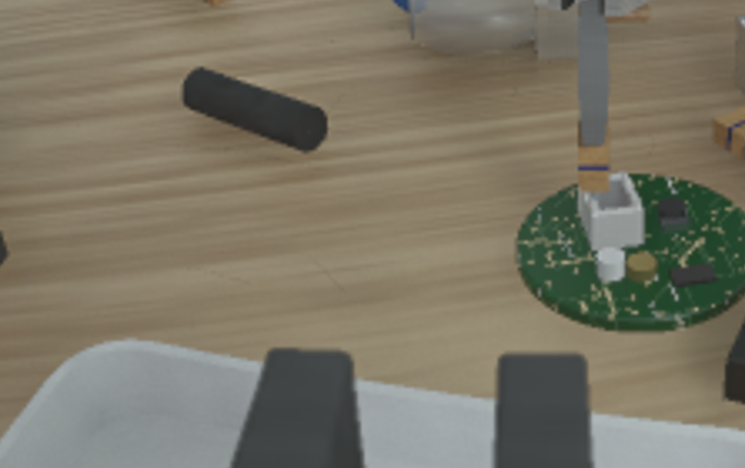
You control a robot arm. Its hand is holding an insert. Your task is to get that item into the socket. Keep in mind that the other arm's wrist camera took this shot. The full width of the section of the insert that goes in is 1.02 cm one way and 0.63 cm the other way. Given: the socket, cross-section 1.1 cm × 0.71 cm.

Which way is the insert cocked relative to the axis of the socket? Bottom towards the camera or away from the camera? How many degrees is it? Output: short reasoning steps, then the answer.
If it were straight, the insert would be seen about 56° from end-on
It's seen about 56° from end-on
Its back end leans 56 - 56 = 0°
Answer: 0 degrees
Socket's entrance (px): (610, 192)
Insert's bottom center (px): (594, 179)
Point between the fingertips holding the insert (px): (583, 0)
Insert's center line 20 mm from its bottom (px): (593, 96)
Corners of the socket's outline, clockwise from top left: (588, 180), (620, 176), (632, 204), (599, 208)
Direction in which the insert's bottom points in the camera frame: [0.03, 0.88, 0.47]
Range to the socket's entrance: 24.1 cm
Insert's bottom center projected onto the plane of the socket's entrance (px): (594, 195)
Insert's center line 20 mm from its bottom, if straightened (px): (593, 96)
